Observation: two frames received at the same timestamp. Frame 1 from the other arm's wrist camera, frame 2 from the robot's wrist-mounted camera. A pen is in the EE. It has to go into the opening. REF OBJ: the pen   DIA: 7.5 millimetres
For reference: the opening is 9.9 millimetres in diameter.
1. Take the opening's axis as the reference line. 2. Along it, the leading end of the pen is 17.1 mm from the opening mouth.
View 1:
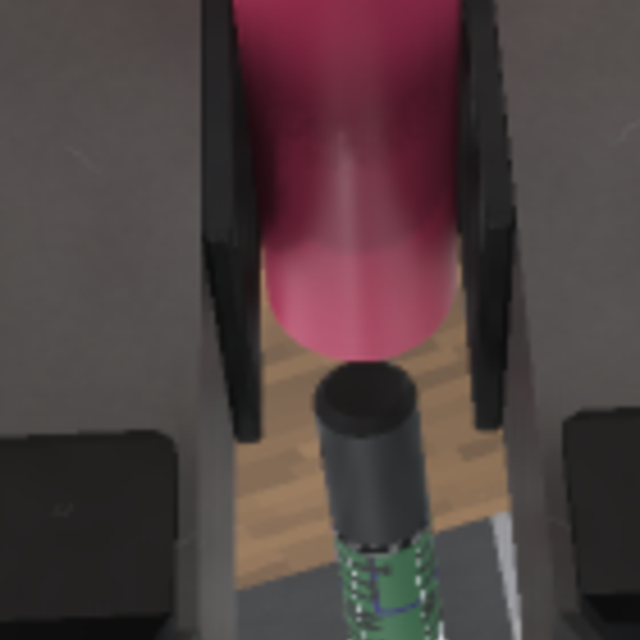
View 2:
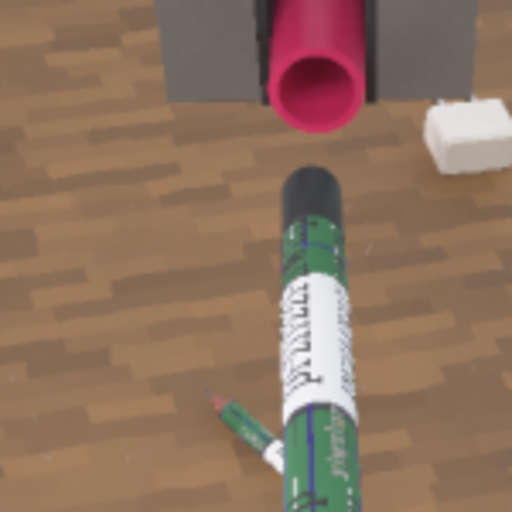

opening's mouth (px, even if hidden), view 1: [360, 279]
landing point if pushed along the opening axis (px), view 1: [357, 254]
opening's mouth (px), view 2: [316, 91]
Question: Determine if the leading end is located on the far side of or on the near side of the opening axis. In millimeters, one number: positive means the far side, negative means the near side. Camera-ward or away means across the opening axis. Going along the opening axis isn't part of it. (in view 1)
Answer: 2
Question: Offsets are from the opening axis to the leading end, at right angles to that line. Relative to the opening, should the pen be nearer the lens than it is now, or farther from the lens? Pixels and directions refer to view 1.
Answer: Nearer
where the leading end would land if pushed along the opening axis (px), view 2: [315, 104]
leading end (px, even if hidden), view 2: [311, 191]
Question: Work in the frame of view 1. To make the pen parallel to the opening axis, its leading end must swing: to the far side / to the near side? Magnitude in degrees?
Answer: 12.4° to the near side
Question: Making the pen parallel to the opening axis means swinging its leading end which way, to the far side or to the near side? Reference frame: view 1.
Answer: near side
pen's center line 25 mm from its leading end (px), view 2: [314, 294]
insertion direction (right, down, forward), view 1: [-0.04, -0.64, -0.77]
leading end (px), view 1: [363, 388]
